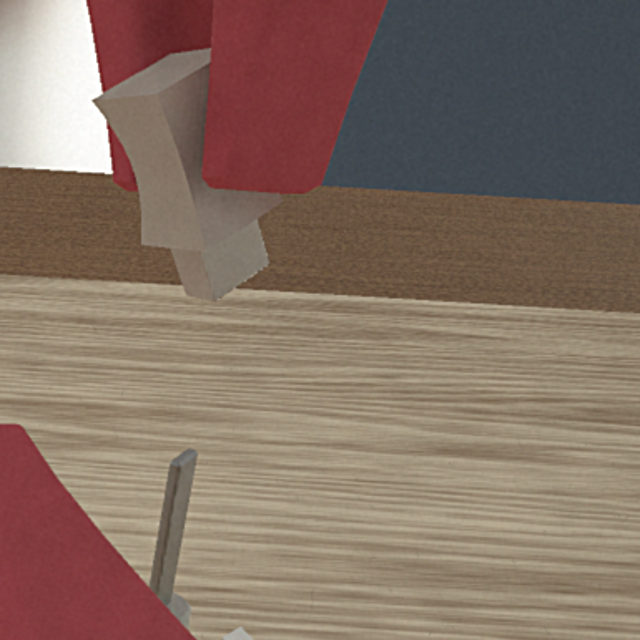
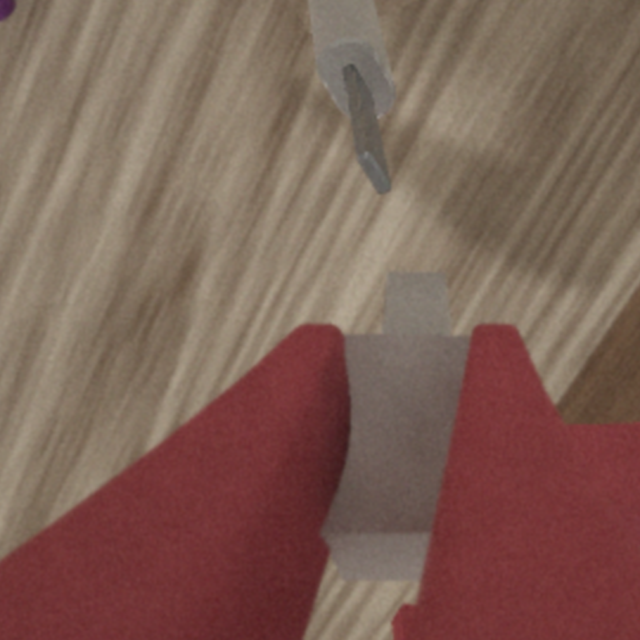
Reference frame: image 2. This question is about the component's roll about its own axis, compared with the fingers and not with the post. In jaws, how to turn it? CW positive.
-3°
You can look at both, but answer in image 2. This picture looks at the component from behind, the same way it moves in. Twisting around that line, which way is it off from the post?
Clockwise.
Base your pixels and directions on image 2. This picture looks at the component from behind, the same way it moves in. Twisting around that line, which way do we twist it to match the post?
Counterclockwise.
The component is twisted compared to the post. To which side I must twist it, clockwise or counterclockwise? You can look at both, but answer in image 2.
Counterclockwise
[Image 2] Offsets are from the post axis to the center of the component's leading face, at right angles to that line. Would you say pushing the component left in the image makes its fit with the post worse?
No
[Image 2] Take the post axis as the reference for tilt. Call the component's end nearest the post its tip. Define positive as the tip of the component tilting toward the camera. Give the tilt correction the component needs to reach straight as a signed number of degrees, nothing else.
-23
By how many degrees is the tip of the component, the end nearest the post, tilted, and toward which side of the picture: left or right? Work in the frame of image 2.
13° to the right
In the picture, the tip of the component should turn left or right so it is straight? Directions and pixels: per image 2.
left
